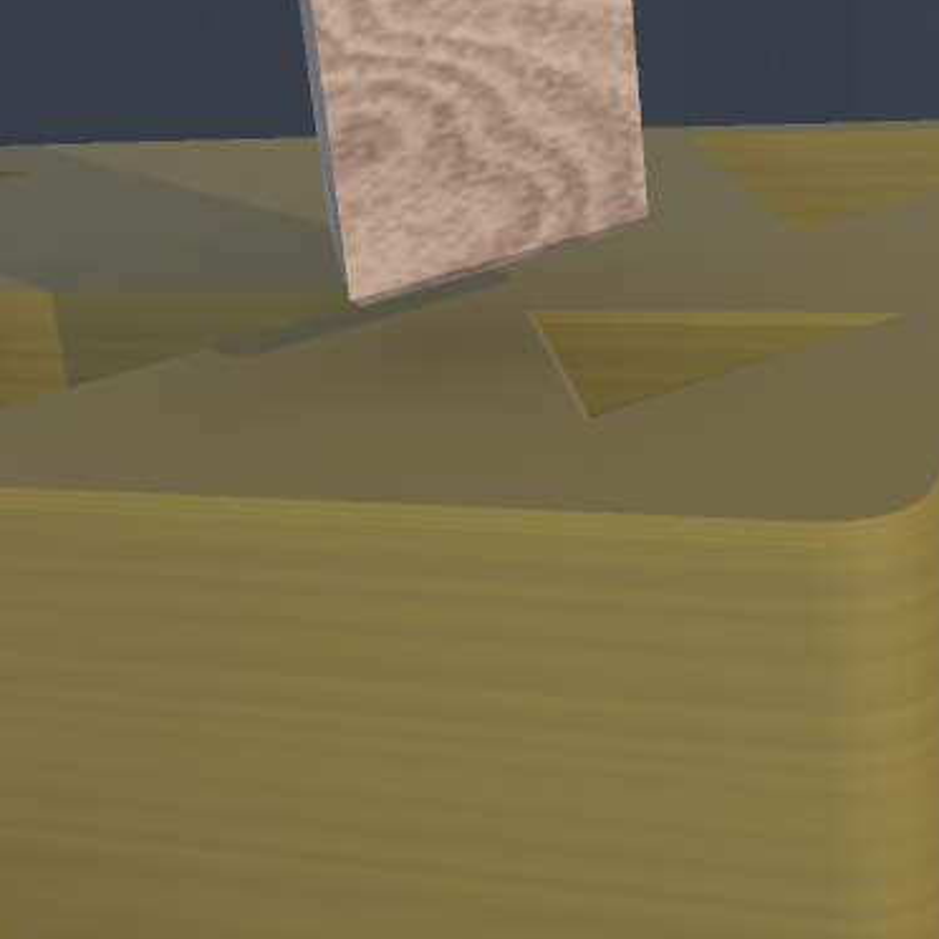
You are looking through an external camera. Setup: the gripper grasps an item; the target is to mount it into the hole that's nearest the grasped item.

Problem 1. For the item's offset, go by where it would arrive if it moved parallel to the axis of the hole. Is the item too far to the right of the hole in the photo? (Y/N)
N
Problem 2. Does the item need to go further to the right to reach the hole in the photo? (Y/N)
Y
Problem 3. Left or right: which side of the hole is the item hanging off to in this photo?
left
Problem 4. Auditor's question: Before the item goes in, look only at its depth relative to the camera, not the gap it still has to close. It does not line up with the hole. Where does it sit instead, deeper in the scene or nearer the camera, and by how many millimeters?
Deeper in the scene, 10 mm
